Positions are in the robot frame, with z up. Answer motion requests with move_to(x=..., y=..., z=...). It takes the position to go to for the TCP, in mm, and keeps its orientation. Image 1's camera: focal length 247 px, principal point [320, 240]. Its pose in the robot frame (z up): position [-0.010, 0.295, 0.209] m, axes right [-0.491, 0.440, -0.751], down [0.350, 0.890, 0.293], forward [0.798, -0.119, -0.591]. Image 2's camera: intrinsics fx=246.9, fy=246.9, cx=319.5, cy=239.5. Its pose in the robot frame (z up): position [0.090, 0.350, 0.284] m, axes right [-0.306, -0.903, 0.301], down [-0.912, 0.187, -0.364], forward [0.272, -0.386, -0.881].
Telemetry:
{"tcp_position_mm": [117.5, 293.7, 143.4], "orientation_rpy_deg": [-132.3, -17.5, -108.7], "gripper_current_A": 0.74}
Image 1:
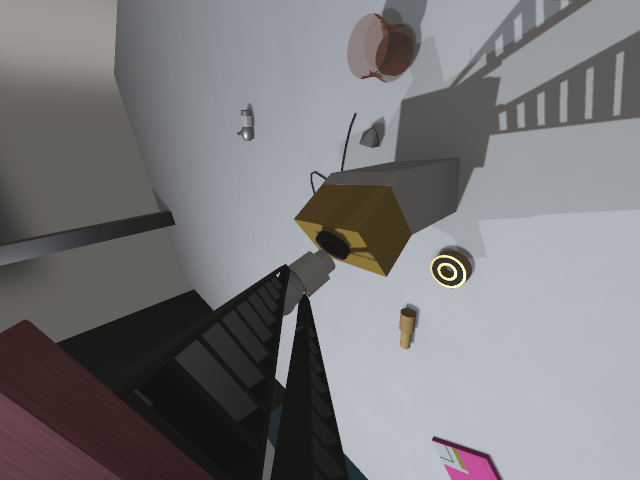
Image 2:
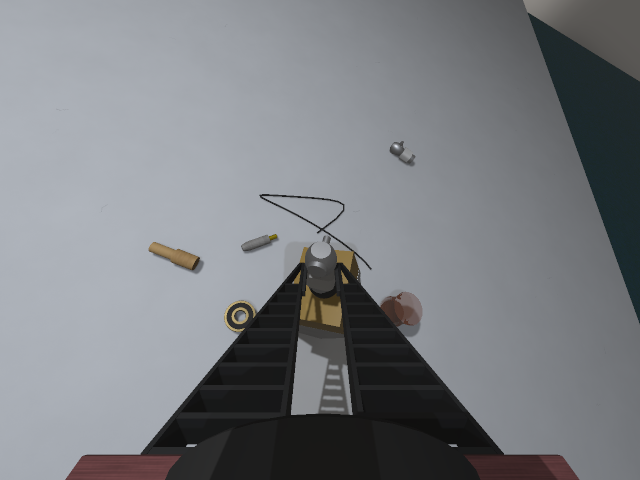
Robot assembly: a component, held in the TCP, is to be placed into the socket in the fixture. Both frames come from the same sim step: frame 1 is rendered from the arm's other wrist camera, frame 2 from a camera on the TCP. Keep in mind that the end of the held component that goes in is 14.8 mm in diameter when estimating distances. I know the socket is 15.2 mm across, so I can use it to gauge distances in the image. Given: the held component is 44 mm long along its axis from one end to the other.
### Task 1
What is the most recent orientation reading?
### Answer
[-132.3, -17.5, -108.7]
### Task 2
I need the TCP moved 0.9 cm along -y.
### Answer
move_to(x=117.5, y=284.7, z=143.4)
